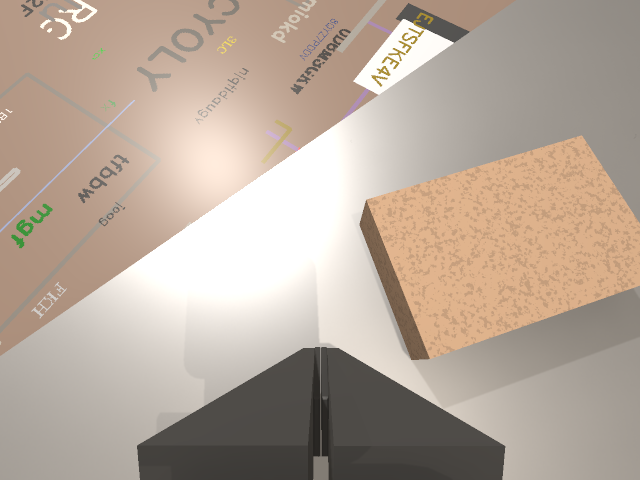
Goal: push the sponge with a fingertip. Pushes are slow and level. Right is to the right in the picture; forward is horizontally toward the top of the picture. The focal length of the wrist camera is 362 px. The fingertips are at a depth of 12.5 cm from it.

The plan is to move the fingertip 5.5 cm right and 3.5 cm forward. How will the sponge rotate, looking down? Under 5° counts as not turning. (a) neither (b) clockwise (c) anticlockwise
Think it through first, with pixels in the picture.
The push goes from (320, 370) to (466, 271).
In the picture, it goes mostly right.
The center of mass is at (497, 246).
The push's line passes through the center of mass.
Pushing right, through the center of mass, slides it with almost no turn.
Answer: a

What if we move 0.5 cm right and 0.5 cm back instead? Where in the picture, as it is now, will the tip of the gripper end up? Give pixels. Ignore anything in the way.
(336, 385)

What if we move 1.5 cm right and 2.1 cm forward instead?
(361, 310)
